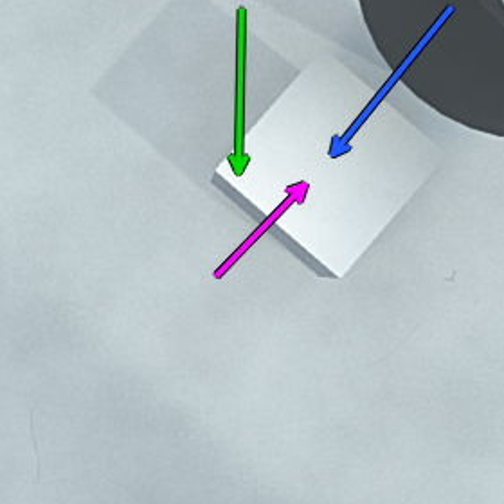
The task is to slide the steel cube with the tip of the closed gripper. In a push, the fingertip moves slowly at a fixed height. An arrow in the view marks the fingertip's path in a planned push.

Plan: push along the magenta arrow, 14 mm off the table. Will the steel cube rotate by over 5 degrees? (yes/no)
no
